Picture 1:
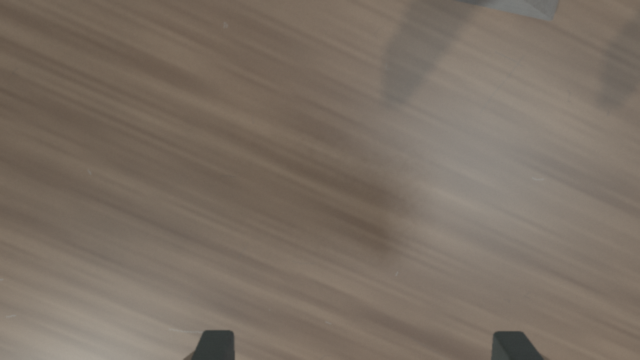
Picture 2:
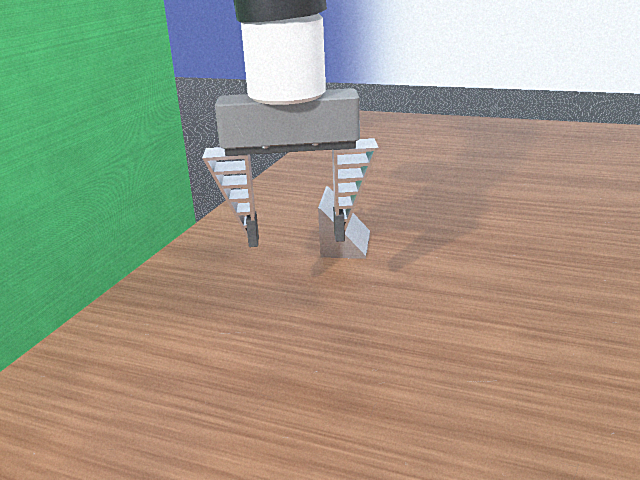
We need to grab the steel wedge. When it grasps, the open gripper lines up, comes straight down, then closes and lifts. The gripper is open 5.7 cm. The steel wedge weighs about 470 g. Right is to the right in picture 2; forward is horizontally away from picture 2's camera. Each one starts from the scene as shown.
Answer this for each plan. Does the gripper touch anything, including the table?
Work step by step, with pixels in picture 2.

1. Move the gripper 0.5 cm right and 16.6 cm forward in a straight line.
Path of the gripper's tip: (296, 239) to (307, 165)
Height above the table: 6.2 cm to 6.2 cm
Nothing is in the way.
Answer: No

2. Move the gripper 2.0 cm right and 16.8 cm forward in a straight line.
Path of the gripper's tip: (296, 239) to (322, 164)
Height above the table: 6.2 cm to 6.2 cm
Nothing is in the way.
Answer: No
